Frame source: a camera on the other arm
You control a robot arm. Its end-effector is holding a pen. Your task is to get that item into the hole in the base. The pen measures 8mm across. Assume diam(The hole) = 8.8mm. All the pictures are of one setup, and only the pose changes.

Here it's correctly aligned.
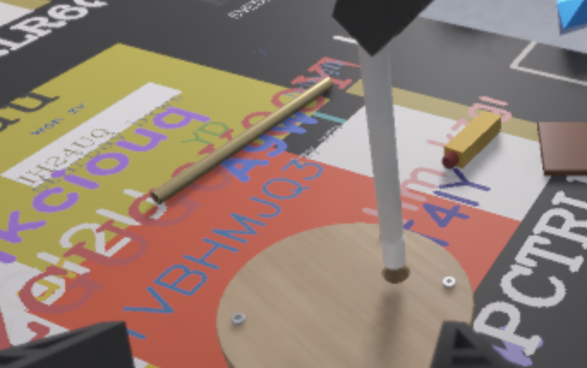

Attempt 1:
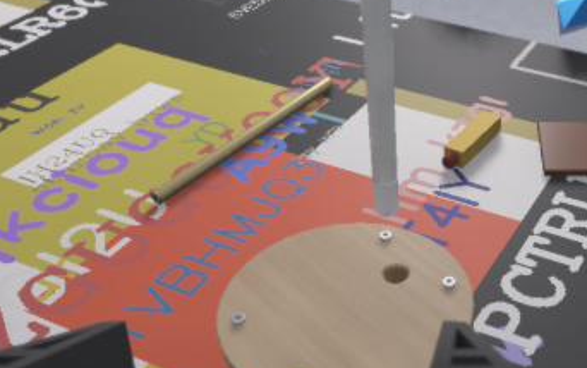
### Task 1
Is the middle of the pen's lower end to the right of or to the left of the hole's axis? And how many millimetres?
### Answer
Left, 1 mm

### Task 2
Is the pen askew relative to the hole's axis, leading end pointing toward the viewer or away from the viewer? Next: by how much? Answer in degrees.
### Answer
Toward, 4 degrees

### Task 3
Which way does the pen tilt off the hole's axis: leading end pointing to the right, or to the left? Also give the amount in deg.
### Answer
Left, 2 degrees

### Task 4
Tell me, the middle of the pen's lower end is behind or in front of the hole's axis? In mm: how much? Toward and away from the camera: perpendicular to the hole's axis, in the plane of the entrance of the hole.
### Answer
Behind, 2 mm
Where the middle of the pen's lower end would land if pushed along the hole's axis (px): (392, 270)

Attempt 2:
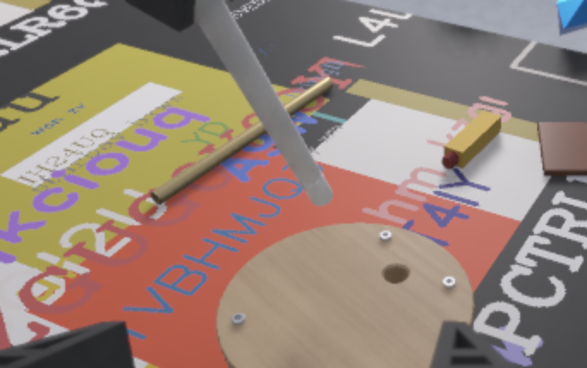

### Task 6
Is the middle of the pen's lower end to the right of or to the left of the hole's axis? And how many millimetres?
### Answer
Left, 21 mm

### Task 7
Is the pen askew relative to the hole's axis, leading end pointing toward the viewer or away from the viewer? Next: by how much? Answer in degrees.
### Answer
Away, 17 degrees

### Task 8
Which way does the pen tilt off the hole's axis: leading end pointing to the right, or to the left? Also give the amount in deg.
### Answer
Right, 13 degrees

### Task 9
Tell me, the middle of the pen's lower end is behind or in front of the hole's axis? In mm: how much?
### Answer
Behind, 17 mm
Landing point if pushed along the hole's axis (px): (332, 248)

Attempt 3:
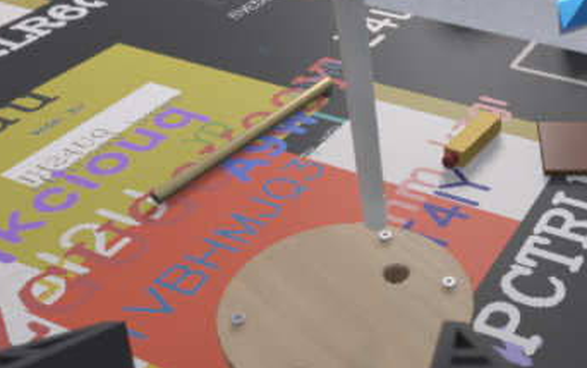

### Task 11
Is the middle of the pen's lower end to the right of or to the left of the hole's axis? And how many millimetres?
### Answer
Left, 5 mm

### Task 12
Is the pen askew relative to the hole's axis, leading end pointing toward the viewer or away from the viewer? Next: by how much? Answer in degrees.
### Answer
0 degrees

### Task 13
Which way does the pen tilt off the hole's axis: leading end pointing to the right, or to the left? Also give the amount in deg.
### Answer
0 degrees

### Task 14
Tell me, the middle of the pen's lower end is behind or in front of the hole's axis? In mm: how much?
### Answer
Behind, 3 mm
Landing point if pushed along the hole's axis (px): (381, 269)

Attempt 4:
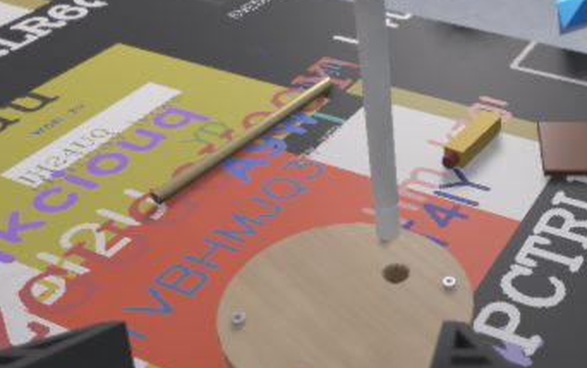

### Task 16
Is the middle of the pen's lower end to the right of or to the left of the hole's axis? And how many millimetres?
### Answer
Left, 1 mm

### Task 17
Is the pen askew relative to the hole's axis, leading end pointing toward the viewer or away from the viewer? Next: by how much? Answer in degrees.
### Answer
Toward, 4 degrees

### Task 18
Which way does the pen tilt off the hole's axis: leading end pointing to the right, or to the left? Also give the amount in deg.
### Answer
Left, 1 degree

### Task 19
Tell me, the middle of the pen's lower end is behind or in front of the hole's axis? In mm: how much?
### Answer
In front, 1 mm
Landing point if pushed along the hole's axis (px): (392, 276)
